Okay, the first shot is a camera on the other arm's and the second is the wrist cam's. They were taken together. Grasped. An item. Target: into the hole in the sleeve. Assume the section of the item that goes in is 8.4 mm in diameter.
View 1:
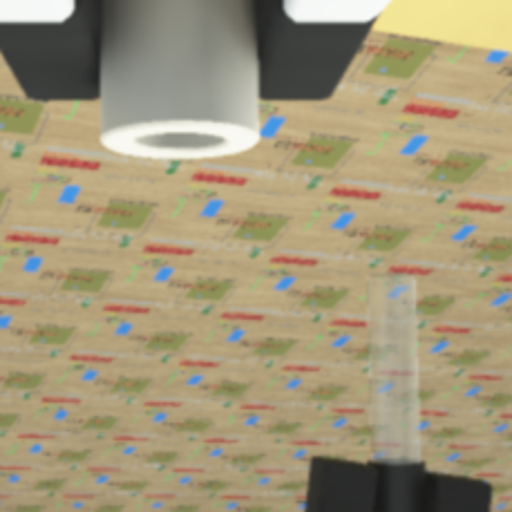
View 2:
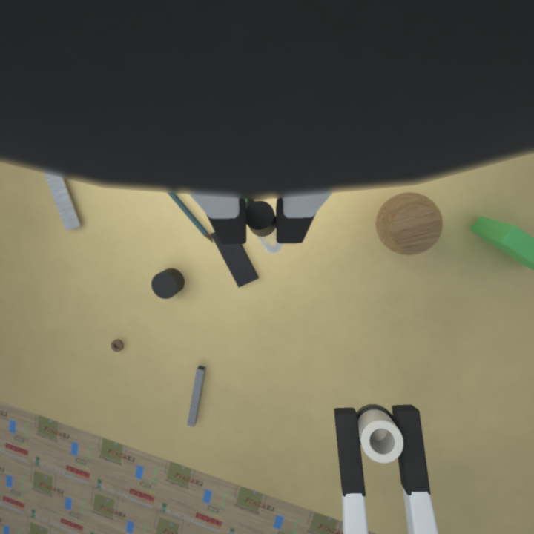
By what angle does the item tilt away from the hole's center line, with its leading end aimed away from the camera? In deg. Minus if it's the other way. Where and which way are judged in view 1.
-2

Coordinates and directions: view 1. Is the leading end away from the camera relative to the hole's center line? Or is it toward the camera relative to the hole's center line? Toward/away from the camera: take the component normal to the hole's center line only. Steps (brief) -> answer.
View 1: leading end at (391, 274), hole at (179, 143)
View 2: leading end at (273, 244), hole at (382, 441)
Let g be the gap along the axis, d the offset away from view 1's camera, and s the offset to the right in view 1
s ≈ 27.4 mm
In view 1 it looks 23.6 mm out along the axis: 0.98 g + 0.21 d - 0.02 s = 23.6
In view 2 it looks -86.7 mm out along the axis: 0.31 g - 0.91 d - 0.27 s = -86.7
Solving: g = 5.6 mm, d = 89.0 mm
Final answer: Away

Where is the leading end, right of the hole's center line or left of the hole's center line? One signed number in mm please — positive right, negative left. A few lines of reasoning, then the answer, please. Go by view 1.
Leading end at (391, 274), hole at (179, 143)
Gap along the axis ≈ 5.8 mm
Pushed straight in, it lands at (389, 242)
Its miss has a component of 194.0 px right
Scale that way ≈ 7.08 px/mm
Offset = 194.0 / 7.08 = 27.4 mm
Final answer: 27.4
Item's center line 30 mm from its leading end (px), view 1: (395, 446)
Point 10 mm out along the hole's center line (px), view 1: (180, 236)
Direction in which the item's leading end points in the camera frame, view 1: [0.00, -0.99, 0.12]
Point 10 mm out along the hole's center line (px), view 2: (386, 449)
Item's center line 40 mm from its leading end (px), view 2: (259, 216)
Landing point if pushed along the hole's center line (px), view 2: (274, 246)

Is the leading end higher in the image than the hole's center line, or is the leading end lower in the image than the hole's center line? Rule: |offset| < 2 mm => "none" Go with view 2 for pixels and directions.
Higher

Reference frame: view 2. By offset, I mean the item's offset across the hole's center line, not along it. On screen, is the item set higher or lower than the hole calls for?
higher

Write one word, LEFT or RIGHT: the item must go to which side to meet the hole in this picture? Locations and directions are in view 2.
RIGHT
